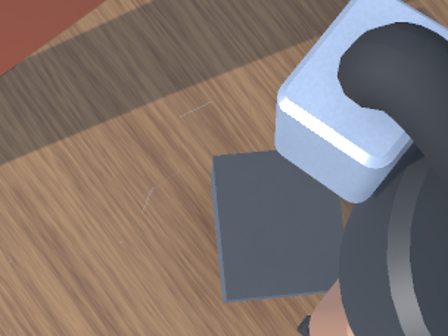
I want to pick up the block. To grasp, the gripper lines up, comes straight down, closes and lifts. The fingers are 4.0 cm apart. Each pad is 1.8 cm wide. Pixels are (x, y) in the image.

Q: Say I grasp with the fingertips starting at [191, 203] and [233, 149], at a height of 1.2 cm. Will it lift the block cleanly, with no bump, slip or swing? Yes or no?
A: No
